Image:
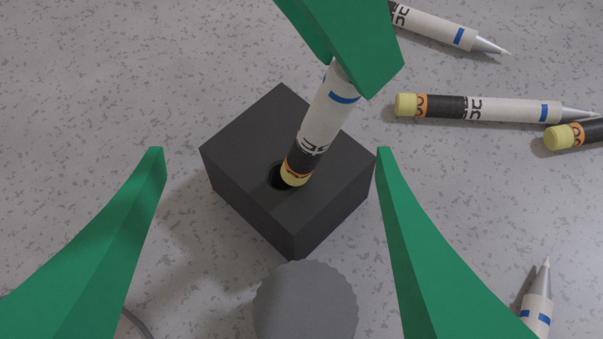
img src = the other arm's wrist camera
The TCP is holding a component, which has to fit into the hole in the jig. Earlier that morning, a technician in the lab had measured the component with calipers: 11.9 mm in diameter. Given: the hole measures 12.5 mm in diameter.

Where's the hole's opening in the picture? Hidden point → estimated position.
(283, 175)
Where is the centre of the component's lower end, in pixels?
(294, 173)
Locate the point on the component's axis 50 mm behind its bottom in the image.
(324, 119)
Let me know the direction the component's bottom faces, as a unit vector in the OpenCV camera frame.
[-0.20, 0.35, 0.92]
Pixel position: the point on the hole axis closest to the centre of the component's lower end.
(282, 171)
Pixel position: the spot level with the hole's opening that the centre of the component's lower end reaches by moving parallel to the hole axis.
(294, 176)
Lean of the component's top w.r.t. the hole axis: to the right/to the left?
Right
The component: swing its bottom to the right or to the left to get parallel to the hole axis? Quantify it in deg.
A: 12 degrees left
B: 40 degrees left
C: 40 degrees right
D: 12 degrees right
D
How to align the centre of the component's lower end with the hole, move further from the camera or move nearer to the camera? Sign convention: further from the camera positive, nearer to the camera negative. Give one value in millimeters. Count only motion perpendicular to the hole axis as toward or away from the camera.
1.1
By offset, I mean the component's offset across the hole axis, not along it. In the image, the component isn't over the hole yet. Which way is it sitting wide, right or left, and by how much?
Right, 4.7 mm
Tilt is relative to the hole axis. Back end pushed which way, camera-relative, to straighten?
Away from the camera.
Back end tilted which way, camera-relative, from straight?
Toward the camera.
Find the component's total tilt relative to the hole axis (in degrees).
15 degrees
